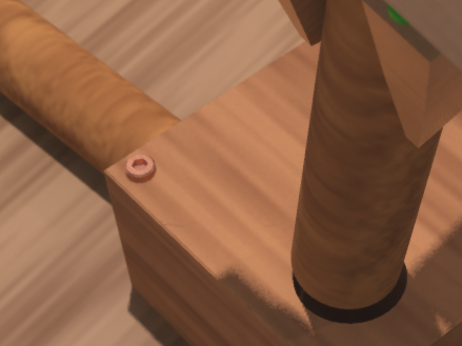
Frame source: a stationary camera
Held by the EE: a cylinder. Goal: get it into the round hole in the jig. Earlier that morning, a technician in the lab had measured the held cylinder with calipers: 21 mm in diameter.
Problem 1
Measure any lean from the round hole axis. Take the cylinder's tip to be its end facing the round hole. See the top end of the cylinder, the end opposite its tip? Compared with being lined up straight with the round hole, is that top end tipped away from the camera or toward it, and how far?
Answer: Toward the camera, 9 degrees.

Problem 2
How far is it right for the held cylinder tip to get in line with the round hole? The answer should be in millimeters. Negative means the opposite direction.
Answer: 0.8

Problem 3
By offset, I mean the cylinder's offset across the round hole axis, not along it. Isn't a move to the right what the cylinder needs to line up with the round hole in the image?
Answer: Yes

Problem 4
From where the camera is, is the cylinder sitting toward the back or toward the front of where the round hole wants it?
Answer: back

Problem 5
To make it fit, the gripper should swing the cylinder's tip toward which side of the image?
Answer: Right

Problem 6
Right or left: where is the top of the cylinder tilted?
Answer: right

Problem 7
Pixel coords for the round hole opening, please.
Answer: [350, 276]

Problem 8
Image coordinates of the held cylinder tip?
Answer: [345, 262]

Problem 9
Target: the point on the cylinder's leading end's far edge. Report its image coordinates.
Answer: [345, 221]

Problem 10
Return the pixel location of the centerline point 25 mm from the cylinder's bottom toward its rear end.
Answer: [360, 194]

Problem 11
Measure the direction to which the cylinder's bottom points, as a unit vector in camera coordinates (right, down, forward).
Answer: [-0.07, 0.45, 0.89]

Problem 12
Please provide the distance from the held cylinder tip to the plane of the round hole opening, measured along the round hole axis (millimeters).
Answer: 1.9

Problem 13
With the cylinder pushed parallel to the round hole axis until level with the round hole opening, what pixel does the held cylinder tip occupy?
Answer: [345, 268]
